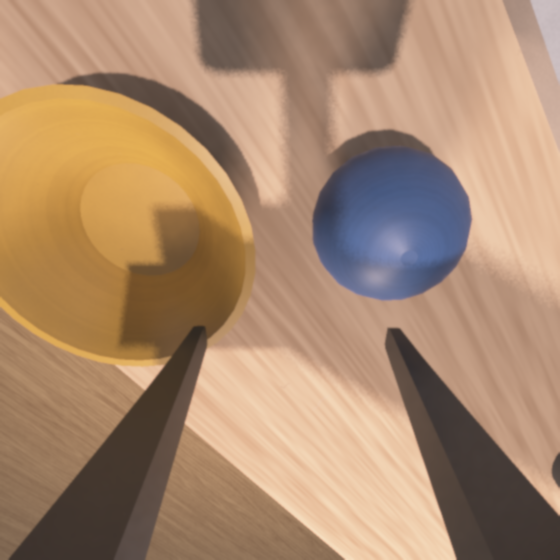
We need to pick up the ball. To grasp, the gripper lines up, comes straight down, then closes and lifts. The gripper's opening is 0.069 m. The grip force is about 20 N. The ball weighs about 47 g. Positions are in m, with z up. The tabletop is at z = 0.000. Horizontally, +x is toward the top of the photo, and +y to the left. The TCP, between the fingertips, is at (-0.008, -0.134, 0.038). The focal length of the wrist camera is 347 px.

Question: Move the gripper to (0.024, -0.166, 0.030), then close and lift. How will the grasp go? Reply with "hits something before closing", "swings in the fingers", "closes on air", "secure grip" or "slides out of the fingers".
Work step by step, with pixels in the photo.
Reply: Open fingertips: (288, 251) and (481, 252)
Their height above the table: 0.030 m
Way in: clear.
The fingers overlap it by 0.023 m from their tips.
Width at the pads: 0.051 m
Once gripped, the pads press on it about 15° from head-on.
Weight: about 47 g
Center of mass: (386, 225), 0.009 m horizontally from the middle of where it's gripped
The pads can hold that.
Answer: secure grip
